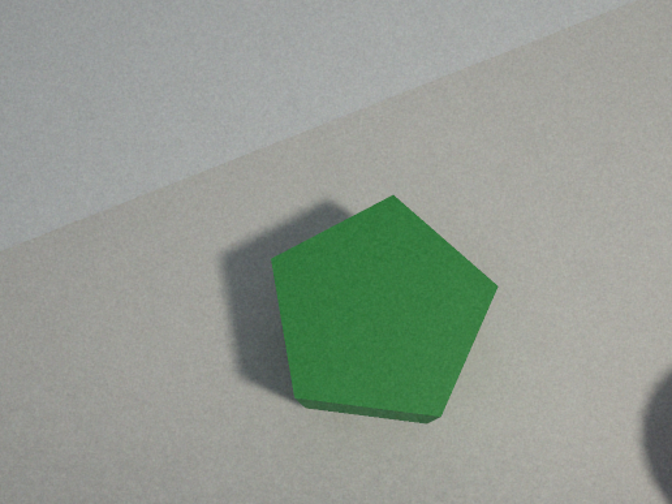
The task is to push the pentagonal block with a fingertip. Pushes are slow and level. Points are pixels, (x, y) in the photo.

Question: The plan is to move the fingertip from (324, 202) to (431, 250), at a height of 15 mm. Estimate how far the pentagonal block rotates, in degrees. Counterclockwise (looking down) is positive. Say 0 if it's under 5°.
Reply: -33
